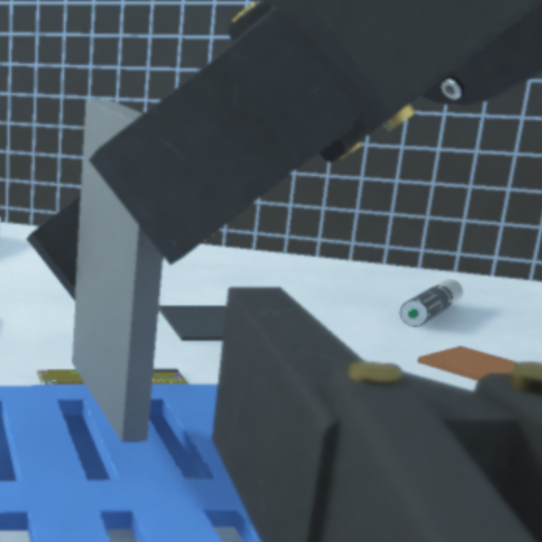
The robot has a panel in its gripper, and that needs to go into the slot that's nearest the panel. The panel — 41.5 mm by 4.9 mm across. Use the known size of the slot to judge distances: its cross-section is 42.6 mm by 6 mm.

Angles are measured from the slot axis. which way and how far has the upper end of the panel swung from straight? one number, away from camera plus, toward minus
-1.9°

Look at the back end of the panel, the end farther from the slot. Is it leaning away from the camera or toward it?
Toward it

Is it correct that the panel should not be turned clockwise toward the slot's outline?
No

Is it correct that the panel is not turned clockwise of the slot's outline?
Yes

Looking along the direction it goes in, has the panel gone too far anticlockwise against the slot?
Yes

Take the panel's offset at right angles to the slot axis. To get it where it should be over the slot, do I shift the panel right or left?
left

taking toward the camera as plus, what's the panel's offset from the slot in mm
+3 mm
